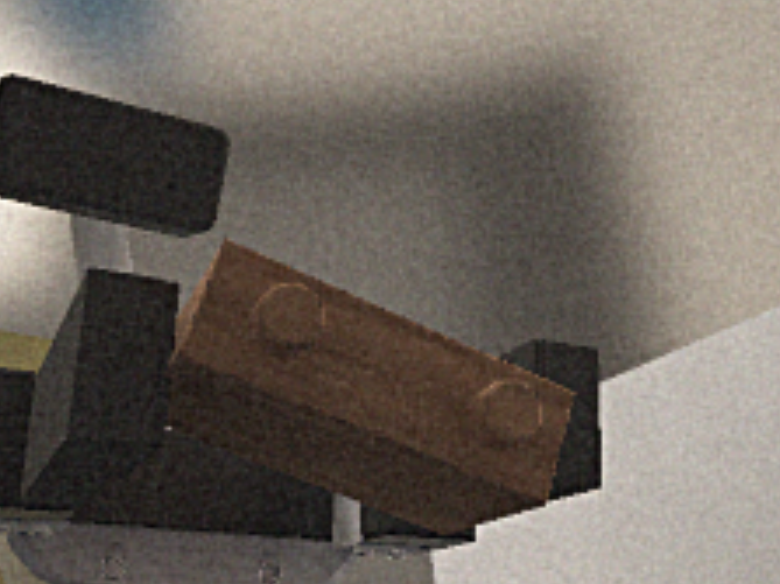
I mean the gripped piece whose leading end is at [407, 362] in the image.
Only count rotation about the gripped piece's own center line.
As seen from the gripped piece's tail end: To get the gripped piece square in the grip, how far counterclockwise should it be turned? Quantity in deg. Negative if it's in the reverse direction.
-16.3

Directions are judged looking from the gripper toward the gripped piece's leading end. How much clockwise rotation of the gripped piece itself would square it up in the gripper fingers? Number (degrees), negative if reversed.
16.3

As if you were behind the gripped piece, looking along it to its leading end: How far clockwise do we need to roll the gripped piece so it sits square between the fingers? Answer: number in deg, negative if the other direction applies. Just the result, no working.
16.3
